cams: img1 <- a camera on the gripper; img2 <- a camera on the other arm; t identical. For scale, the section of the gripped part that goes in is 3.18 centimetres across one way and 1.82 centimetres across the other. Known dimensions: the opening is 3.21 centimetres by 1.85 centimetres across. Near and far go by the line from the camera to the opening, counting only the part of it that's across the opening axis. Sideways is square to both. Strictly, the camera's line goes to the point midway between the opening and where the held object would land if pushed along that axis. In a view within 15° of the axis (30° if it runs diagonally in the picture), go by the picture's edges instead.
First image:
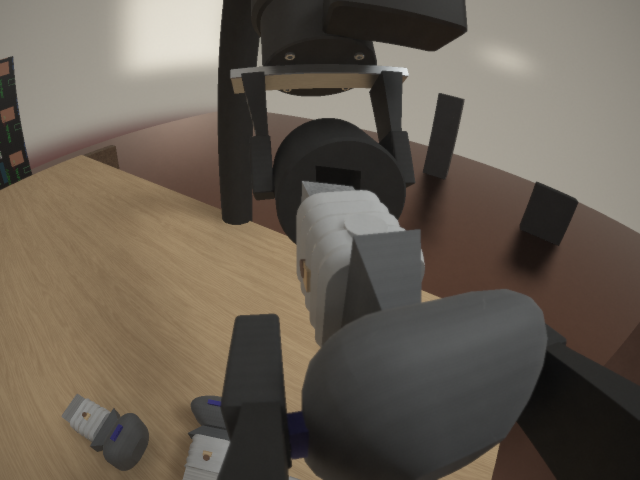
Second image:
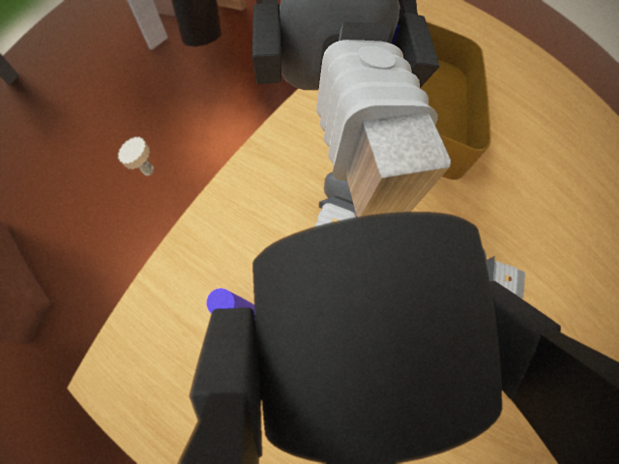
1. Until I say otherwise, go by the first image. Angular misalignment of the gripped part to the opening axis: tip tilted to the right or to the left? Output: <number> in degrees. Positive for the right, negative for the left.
-4
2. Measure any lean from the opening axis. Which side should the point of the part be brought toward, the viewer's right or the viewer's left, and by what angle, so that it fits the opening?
The viewer's right, 4°
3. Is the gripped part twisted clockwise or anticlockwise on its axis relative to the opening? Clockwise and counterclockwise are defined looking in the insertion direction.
Clockwise
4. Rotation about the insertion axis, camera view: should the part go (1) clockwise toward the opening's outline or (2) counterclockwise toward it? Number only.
2
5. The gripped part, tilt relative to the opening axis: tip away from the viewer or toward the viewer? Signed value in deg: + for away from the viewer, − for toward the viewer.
-2
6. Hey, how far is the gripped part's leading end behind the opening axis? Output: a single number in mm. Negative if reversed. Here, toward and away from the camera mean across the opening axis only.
-3.8
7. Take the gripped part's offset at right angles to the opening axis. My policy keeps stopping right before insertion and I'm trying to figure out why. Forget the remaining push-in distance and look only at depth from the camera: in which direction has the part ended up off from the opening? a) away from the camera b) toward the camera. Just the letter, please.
b
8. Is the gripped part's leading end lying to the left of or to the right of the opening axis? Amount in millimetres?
Left, 7.3 mm
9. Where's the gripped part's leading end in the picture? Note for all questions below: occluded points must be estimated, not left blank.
(325,217)
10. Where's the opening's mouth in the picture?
(338,200)
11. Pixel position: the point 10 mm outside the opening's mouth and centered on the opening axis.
(343,212)
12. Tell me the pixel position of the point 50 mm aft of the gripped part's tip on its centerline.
(374,318)
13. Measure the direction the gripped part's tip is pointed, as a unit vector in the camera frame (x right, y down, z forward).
[-0.21, -0.58, 0.79]
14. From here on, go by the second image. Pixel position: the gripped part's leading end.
(398,197)
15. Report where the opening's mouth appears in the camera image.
(378,252)
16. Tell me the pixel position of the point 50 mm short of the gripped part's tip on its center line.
(353,75)
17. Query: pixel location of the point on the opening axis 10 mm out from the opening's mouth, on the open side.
(372,215)
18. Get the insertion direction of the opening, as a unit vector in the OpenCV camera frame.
[0.08, 0.95, -0.30]
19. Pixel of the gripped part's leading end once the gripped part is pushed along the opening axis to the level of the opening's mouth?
(409,249)
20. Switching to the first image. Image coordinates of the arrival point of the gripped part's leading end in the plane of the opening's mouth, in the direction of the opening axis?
(318,200)
